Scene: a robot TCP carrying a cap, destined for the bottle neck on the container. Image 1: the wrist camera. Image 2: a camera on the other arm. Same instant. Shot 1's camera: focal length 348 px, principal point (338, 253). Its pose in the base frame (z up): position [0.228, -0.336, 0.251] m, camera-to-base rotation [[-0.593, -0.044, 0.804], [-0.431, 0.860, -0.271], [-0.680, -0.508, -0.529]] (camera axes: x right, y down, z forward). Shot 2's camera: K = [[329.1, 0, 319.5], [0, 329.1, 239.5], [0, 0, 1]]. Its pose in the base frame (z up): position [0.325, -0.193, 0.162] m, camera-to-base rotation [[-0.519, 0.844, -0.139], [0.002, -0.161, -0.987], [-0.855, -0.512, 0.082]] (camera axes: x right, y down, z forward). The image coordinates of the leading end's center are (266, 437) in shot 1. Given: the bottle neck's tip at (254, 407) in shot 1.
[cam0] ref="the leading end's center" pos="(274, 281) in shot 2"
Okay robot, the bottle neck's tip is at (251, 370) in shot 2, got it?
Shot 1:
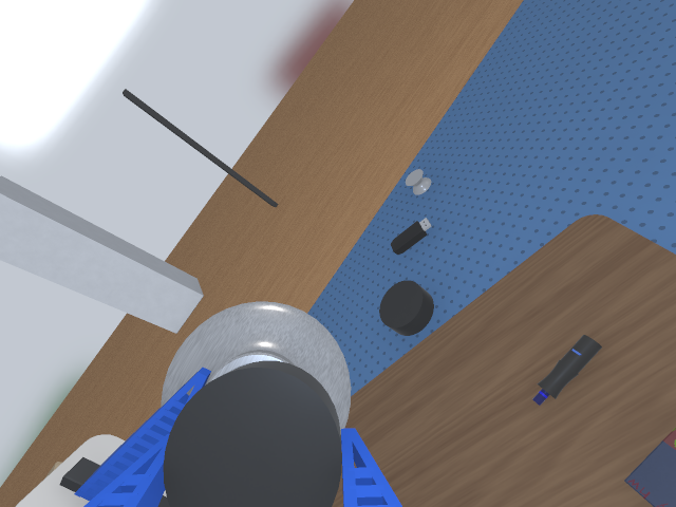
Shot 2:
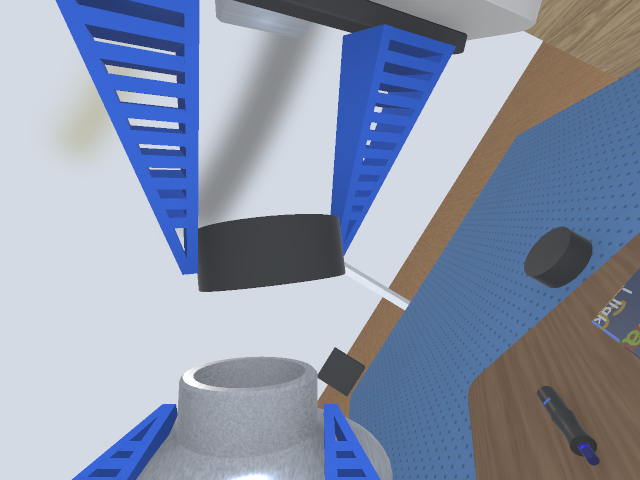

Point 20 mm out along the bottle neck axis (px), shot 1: (249, 421)
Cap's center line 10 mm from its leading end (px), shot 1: (259, 448)
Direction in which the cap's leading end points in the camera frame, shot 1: [-0.01, 0.20, 0.98]
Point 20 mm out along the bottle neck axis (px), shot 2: (253, 308)
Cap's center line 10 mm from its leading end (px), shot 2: (271, 252)
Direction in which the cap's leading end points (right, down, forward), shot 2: [0.11, 0.99, -0.07]
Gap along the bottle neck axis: 2.88 cm
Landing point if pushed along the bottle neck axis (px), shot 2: (272, 370)
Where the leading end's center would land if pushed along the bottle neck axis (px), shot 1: (270, 415)
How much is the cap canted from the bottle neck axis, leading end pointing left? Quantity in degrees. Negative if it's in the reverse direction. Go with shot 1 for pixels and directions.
-8
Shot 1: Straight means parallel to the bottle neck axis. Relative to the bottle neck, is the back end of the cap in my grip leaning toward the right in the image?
No
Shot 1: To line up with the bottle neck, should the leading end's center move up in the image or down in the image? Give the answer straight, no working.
Up
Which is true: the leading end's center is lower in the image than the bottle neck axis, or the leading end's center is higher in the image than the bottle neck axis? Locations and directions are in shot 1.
Lower
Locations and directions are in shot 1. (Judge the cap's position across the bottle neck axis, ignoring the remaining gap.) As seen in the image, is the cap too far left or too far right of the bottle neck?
Too far right
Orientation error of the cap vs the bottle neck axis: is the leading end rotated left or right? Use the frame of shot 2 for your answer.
Right
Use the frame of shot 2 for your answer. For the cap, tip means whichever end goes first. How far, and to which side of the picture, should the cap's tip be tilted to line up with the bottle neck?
7° to the left
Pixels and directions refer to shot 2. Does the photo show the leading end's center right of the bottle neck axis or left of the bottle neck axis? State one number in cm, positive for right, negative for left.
0.69
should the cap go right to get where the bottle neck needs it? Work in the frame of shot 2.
no
